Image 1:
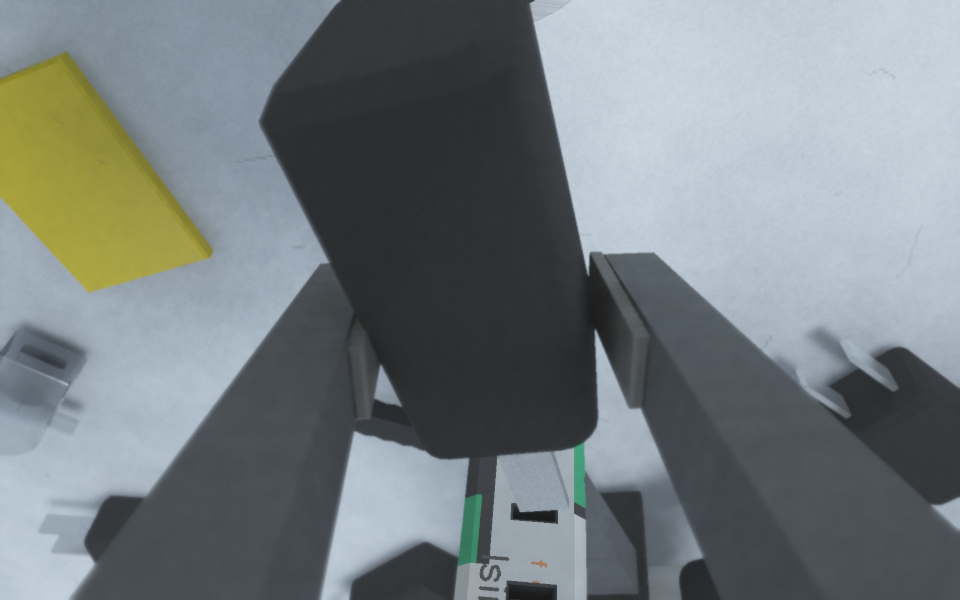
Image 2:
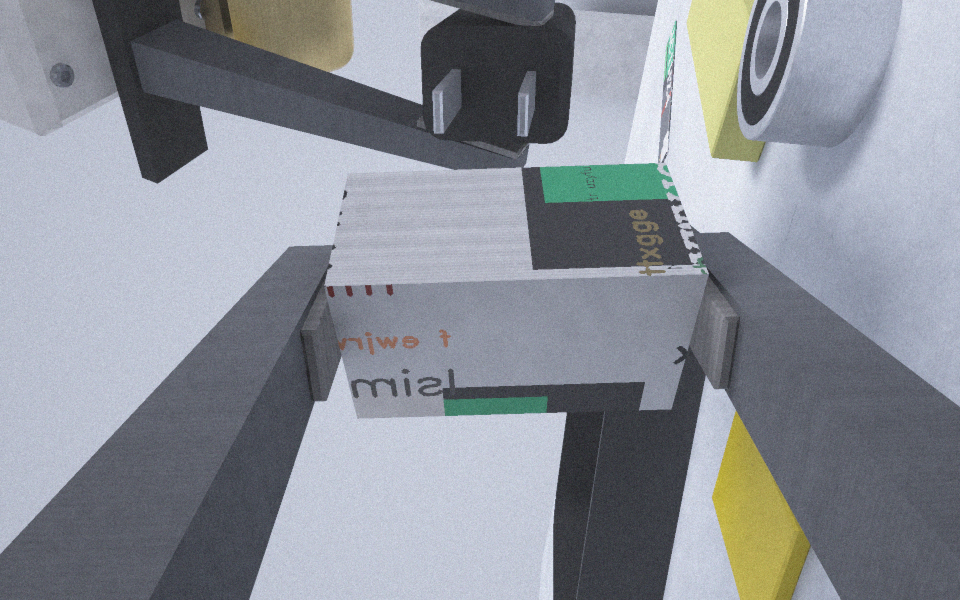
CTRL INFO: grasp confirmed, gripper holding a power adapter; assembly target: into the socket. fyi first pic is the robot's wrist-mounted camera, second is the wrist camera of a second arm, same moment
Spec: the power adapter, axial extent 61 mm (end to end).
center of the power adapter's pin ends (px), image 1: (546, 465)
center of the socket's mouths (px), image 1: (532, 551)
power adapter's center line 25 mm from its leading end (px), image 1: (501, 332)
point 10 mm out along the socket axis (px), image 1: (536, 526)
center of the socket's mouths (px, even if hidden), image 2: (463, 219)
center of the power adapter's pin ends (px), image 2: (479, 114)
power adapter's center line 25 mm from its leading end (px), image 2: (498, 80)
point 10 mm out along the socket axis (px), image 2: (463, 173)
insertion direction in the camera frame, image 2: [0.01, 0.69, -0.72]
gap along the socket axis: 25 mm
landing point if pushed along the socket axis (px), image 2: (483, 216)
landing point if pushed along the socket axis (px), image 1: (536, 536)

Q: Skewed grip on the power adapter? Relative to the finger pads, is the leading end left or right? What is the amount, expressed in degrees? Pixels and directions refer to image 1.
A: 14° right

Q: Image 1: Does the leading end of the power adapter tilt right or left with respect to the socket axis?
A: right

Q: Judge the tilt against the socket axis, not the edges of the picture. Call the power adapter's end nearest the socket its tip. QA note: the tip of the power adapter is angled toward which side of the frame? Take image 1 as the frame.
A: Right

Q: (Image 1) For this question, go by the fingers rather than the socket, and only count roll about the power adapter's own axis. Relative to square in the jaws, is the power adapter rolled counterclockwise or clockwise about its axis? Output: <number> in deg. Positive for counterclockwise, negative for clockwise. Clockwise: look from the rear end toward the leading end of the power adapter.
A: -8

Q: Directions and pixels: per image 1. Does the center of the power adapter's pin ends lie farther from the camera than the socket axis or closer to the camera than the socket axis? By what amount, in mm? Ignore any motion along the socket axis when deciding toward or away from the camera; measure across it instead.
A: 3 mm farther

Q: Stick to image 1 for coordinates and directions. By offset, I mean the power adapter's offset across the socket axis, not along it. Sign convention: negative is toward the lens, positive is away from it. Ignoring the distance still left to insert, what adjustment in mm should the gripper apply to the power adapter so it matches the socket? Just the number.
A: -3

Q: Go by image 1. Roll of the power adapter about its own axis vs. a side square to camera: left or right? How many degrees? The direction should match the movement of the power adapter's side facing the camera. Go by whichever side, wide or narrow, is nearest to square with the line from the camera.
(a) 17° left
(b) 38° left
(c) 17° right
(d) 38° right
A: a

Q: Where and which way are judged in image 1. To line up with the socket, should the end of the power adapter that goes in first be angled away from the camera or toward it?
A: away

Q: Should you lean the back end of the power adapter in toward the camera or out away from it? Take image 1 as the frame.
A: toward
